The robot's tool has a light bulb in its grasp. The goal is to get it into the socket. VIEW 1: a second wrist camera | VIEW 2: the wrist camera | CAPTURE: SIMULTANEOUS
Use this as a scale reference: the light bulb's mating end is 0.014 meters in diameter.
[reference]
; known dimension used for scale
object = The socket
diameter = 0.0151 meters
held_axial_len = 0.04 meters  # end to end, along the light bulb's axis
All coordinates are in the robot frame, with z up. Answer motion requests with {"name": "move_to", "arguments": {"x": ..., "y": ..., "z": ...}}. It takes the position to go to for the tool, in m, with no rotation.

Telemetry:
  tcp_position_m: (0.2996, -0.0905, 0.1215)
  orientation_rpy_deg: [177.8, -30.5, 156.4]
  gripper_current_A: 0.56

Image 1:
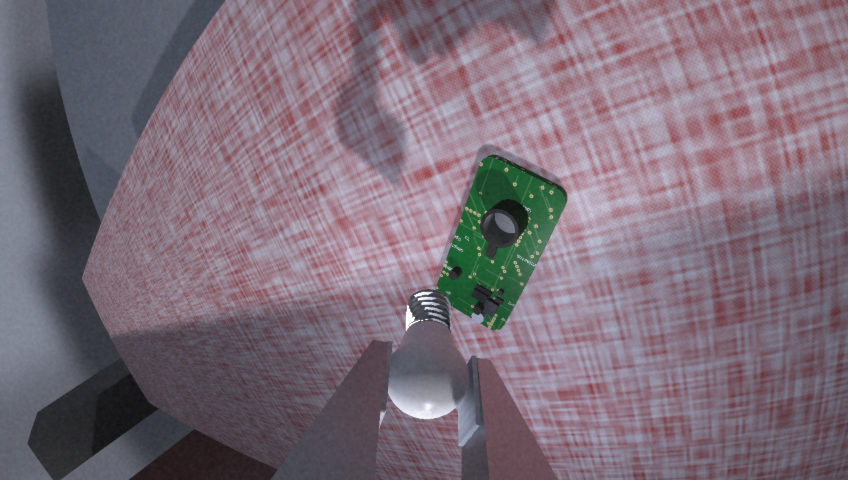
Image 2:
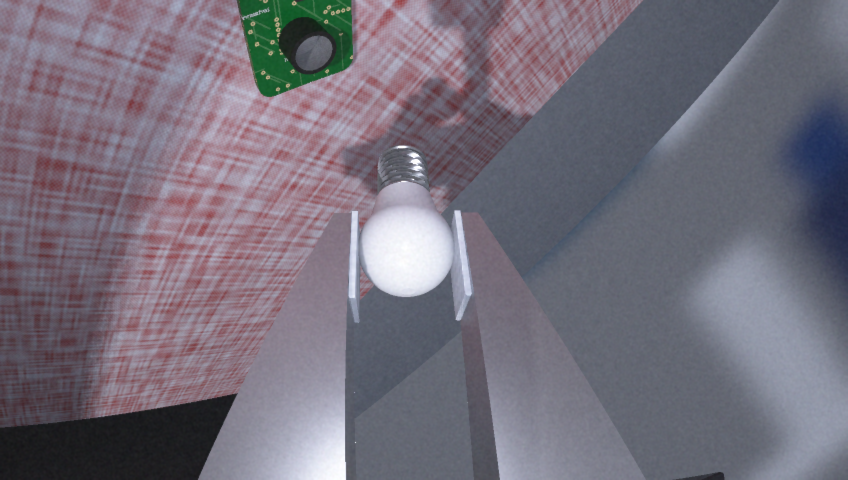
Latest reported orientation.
[177.8, -30.5, 156.4]
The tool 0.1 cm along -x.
{"name": "move_to", "arguments": {"x": 0.2986, "y": -0.0905, "z": 0.1215}}
